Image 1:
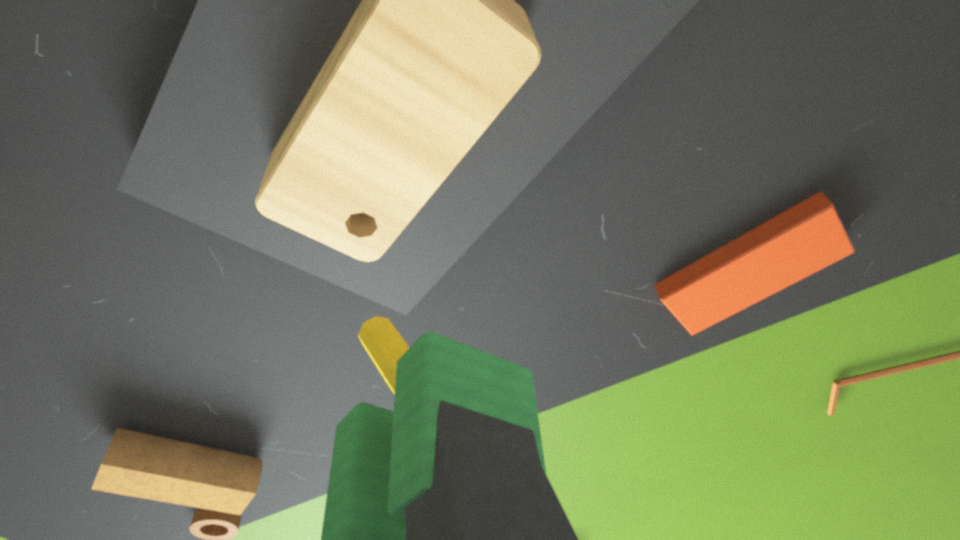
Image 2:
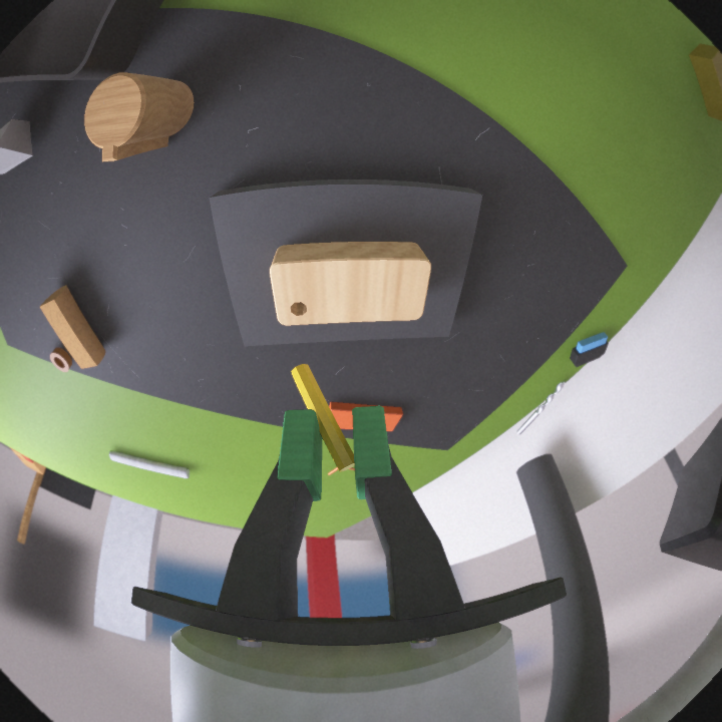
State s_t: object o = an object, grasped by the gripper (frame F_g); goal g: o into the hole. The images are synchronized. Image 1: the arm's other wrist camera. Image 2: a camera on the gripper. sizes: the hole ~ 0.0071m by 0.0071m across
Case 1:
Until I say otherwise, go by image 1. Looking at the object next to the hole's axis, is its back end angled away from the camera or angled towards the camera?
Towards

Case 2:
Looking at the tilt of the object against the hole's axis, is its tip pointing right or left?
Left

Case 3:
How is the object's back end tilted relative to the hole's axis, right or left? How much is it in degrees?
Right, 23°

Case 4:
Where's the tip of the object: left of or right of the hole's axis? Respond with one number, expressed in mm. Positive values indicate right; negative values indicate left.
4.8
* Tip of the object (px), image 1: [375, 331]
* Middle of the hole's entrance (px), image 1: [361, 225]
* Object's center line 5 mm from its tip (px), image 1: [384, 345]
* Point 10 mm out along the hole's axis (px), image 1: [358, 253]
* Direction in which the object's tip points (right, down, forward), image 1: [-0.50, -0.46, 0.74]
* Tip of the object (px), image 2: [300, 369]
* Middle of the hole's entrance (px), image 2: [298, 309]
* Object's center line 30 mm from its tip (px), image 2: [336, 443]
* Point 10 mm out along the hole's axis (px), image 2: [297, 322]
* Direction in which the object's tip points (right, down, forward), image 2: [-0.47, -0.77, 0.43]
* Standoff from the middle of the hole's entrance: 32.5 mm
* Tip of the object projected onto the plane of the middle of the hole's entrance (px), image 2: [303, 316]
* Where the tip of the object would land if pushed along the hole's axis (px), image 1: [381, 228]
